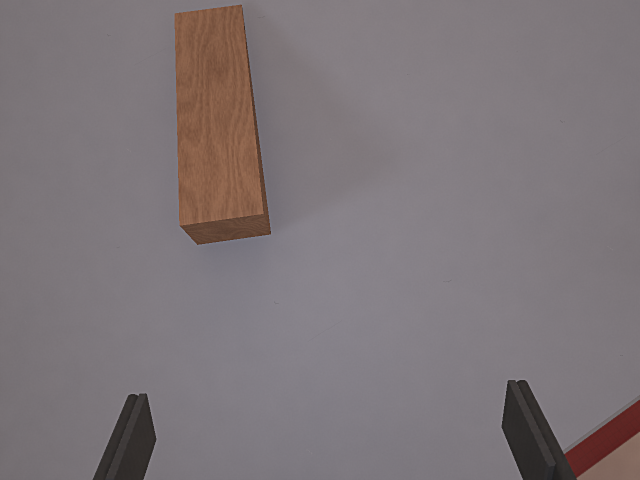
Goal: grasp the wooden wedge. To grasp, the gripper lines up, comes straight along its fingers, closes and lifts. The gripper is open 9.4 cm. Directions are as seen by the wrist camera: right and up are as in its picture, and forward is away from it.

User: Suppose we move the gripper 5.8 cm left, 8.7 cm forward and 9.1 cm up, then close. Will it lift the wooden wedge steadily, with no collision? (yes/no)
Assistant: yes
